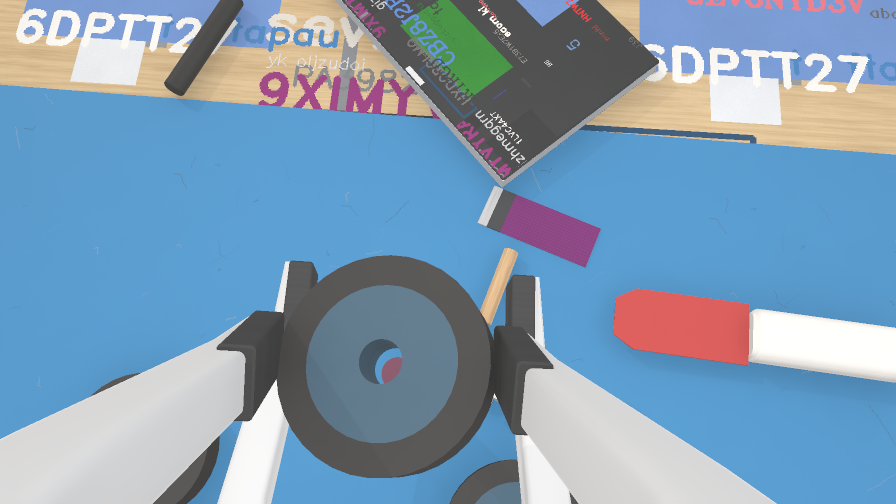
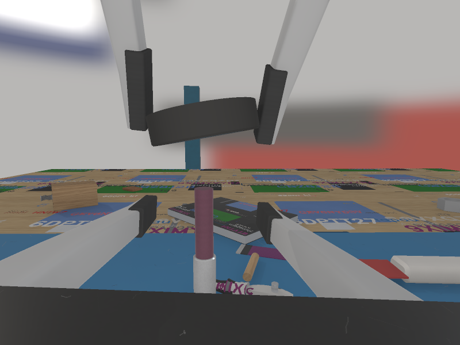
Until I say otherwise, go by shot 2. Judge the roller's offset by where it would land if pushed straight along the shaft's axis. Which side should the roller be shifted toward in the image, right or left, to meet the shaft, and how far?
Left, 2 mm
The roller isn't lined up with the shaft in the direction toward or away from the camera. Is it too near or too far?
Too near
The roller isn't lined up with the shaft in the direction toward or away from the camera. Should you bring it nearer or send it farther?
Farther
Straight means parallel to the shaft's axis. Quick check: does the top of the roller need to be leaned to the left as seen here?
No.
